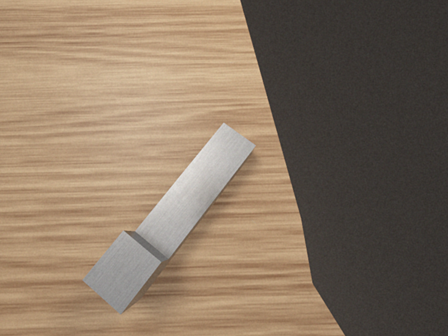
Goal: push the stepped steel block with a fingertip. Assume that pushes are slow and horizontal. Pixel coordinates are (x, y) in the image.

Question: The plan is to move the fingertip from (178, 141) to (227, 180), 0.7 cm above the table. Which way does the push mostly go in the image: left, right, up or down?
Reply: right

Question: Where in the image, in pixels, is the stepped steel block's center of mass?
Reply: (170, 222)

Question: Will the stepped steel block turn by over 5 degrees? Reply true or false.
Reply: true
